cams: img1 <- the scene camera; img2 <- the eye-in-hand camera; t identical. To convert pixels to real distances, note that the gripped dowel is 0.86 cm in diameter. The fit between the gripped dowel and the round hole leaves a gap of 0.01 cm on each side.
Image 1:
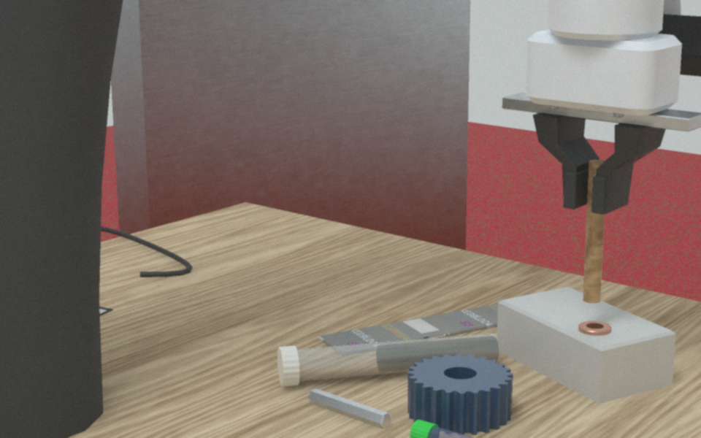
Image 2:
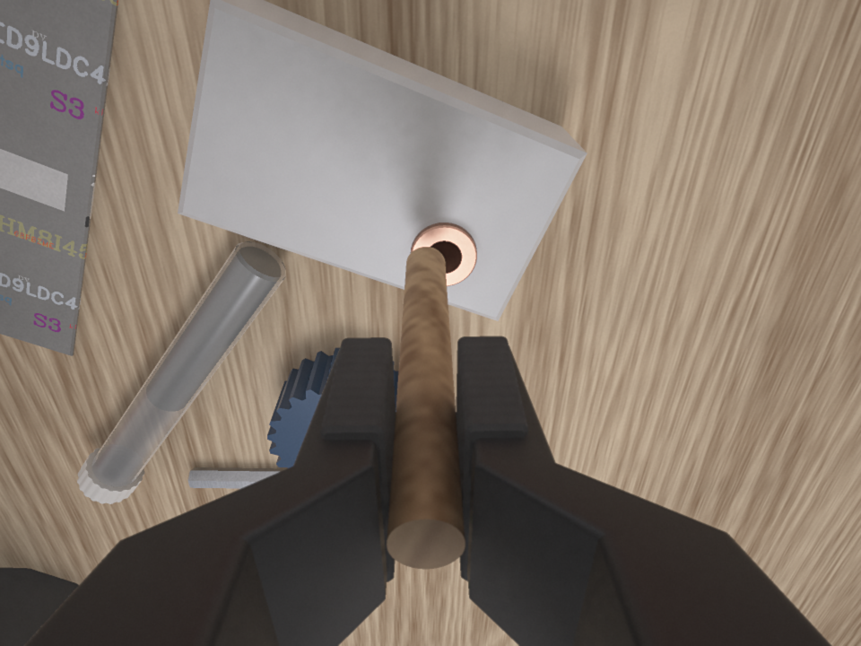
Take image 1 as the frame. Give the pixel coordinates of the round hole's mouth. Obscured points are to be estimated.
[594, 325]

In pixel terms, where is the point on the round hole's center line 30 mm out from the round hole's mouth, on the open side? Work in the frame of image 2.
[448, 323]

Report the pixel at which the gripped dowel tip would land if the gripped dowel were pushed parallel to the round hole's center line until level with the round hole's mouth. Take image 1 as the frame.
[590, 322]

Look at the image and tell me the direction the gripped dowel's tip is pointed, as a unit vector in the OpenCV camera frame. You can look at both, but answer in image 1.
[0.01, 0.96, 0.26]

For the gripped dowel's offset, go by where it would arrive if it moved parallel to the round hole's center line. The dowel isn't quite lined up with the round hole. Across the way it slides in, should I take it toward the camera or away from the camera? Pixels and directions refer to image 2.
away

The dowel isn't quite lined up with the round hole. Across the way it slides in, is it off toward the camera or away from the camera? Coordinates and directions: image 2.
toward

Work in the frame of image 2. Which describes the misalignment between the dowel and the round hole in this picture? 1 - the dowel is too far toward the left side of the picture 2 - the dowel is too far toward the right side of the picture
1

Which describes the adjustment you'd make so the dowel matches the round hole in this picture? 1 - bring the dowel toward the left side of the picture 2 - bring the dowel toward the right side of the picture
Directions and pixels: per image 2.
2

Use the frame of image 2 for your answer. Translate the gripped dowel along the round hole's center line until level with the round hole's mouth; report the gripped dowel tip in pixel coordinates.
[425, 243]

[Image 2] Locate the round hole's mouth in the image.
[443, 257]

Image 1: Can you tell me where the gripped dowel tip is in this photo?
[591, 300]

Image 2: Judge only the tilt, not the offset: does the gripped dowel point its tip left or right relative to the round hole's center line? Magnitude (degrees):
0°

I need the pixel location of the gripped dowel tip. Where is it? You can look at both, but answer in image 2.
[425, 264]

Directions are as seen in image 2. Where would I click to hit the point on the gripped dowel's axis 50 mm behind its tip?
[425, 418]

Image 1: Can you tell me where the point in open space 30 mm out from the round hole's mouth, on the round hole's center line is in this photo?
[597, 268]

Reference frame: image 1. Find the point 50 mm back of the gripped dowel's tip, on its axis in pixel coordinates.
[596, 203]

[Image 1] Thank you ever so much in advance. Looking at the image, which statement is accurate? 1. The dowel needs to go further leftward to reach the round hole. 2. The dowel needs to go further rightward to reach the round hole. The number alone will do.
2

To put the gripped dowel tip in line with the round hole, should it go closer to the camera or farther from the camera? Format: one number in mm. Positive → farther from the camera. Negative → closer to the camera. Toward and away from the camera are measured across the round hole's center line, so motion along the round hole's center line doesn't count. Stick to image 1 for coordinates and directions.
-5.2

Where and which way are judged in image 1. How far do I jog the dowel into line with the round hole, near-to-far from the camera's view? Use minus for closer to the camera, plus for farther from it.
-5.2 mm
